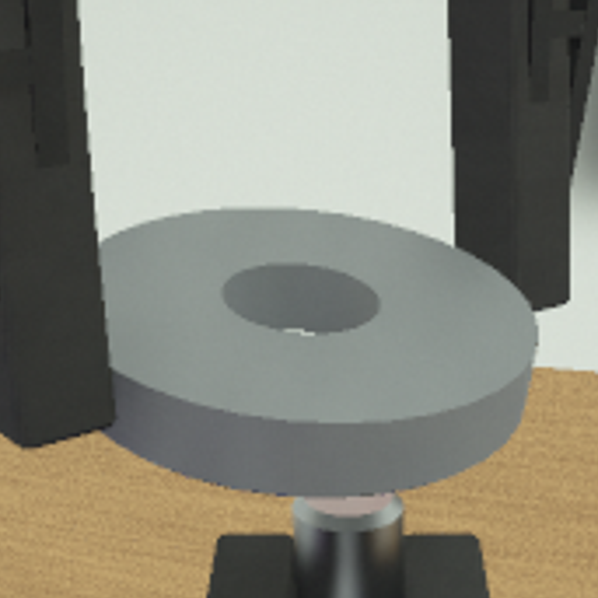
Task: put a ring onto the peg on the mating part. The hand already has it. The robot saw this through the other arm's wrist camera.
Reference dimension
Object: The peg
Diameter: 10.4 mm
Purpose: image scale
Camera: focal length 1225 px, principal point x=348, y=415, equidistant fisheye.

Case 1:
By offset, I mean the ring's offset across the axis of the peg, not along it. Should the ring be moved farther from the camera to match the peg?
Yes
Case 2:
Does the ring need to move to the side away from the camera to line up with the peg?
Yes
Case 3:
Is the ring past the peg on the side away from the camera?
No
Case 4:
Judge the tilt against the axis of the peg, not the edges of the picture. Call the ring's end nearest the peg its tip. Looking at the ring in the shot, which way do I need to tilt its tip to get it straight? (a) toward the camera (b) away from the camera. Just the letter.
a
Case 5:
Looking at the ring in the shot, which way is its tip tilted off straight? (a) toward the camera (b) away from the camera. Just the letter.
b
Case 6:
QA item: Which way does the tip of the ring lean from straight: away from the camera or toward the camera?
The tip leans 8° away from the camera.
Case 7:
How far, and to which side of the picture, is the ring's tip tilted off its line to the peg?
6° to the left
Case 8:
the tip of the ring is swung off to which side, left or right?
left
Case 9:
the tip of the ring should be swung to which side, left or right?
right
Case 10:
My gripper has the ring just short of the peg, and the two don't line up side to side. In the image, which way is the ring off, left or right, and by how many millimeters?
Left, 4.7 mm
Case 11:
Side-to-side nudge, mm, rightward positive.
4.7 mm
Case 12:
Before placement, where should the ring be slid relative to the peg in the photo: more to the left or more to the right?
It should be slid more to the right.
